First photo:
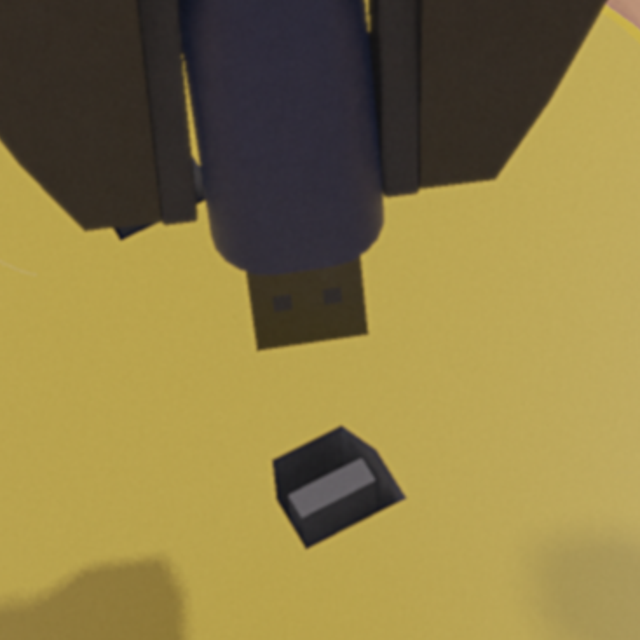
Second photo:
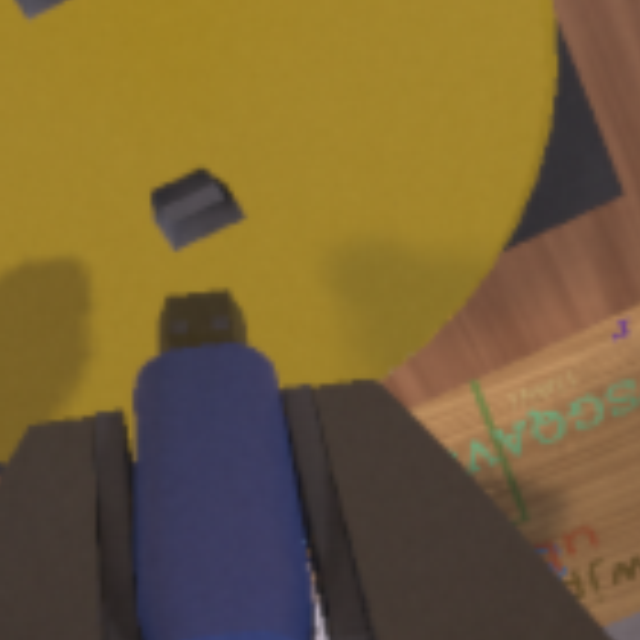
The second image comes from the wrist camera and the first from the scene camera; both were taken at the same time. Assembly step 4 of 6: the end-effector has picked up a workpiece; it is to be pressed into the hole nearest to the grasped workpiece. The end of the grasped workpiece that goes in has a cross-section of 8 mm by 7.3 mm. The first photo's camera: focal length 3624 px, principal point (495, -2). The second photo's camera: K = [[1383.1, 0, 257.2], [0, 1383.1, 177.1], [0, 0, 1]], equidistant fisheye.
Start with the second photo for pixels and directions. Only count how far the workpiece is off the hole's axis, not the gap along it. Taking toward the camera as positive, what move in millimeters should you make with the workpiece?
-2.3 mm
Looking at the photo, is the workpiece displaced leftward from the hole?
Yes
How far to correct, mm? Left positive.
-0.7 mm
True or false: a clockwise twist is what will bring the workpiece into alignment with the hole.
False
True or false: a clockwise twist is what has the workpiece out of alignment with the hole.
True
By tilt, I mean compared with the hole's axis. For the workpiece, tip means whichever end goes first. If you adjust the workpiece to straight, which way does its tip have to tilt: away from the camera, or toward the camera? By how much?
Toward the camera, 5 degrees
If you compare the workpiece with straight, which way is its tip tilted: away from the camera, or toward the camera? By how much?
Away from the camera, 5 degrees
